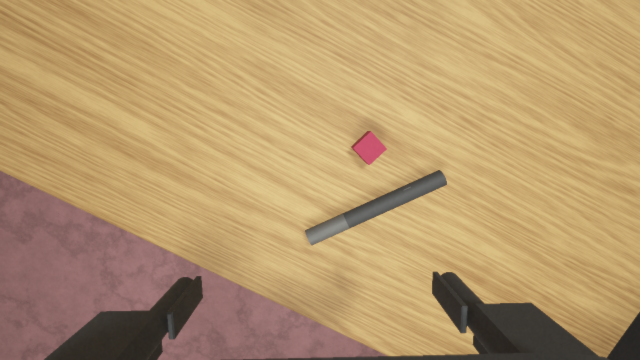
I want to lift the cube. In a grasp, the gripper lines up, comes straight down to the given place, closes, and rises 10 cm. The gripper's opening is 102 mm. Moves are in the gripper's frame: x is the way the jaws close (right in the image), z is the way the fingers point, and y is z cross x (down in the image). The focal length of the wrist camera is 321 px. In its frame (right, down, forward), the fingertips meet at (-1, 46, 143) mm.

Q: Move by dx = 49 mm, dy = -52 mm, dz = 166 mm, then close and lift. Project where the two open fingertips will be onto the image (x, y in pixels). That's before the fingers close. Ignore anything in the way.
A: (313, 148) and (422, 146)

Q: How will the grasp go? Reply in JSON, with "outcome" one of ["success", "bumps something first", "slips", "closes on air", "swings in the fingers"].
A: {"outcome": "success"}
